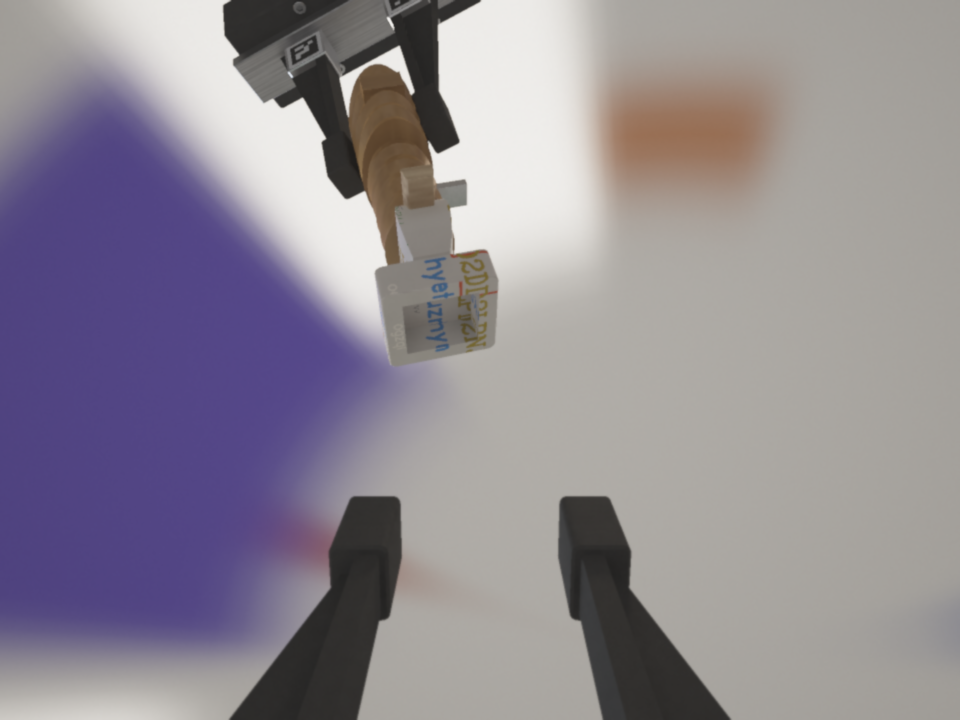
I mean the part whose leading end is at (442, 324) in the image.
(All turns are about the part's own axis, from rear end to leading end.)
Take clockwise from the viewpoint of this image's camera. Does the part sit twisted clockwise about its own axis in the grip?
yes
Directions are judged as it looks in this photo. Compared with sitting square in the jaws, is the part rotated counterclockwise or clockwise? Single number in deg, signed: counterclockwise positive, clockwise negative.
-23
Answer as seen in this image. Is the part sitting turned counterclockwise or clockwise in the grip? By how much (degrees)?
23° clockwise
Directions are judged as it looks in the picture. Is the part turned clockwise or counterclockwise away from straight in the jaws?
clockwise
